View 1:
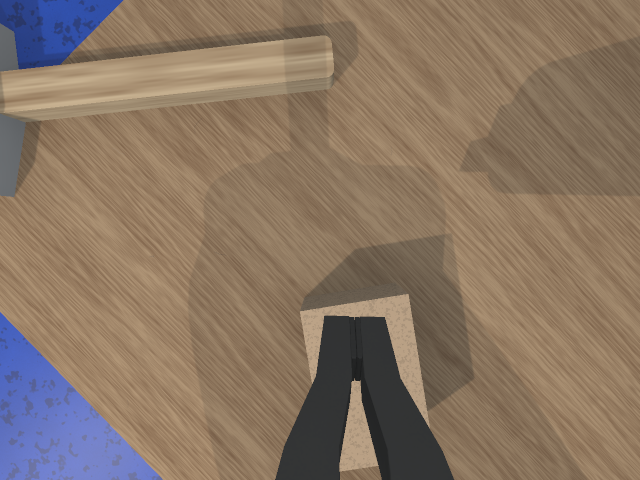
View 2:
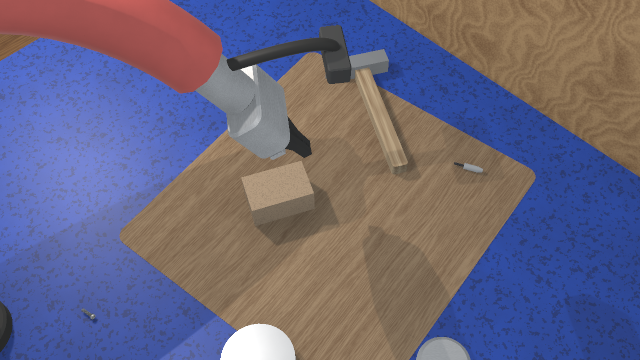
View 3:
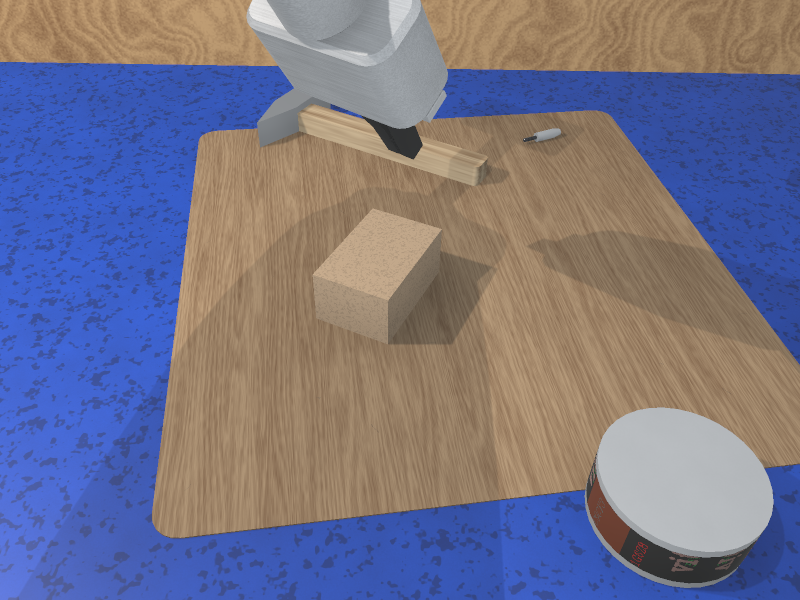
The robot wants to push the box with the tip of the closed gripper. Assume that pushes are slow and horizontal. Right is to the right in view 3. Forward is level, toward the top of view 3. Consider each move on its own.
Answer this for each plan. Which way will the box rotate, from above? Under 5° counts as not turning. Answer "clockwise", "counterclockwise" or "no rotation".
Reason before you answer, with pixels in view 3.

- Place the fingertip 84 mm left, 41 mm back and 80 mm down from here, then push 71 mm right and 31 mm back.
Center of mass: [379, 273]
Path: [282, 276] to [382, 307]
Looking along the push, its line passes 27 mm right of the center of mass.
Pushing on the right turns it counterclockwise.
Answer: counterclockwise

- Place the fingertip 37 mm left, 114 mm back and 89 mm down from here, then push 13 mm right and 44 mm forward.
Center of mass: [379, 273]
Path: [344, 363] to [366, 315]
The line of the push goes through the center of mass.
That leaves almost no lever to turn it.
Answer: no rotation

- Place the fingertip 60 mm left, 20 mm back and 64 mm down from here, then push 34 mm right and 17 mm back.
Center of mass: [379, 273]
Path: [318, 240] to [366, 255]
The line of the push goes through the center of mass.
That leaves almost no lever to turn it.
Answer: no rotation
